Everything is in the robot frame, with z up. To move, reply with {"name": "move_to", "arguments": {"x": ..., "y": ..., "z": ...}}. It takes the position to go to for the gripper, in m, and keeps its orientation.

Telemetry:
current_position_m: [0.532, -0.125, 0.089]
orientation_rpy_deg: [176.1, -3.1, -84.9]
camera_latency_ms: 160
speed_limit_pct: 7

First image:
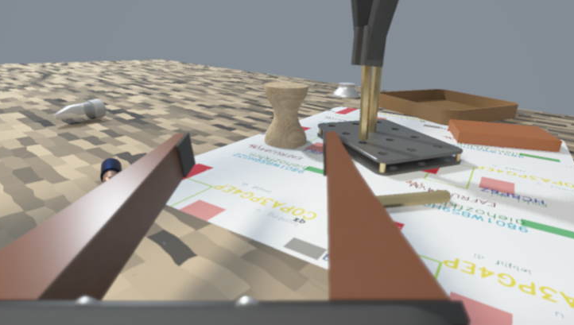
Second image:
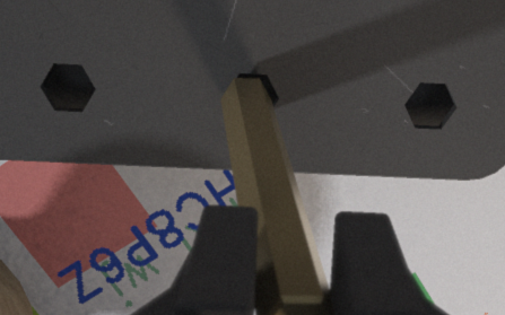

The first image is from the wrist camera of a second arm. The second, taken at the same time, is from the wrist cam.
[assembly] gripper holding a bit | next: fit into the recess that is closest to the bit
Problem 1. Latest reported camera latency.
160 ms

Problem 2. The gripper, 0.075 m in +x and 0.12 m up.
{"name": "move_to", "arguments": {"x": 0.607, "y": -0.125, "z": 0.209}}
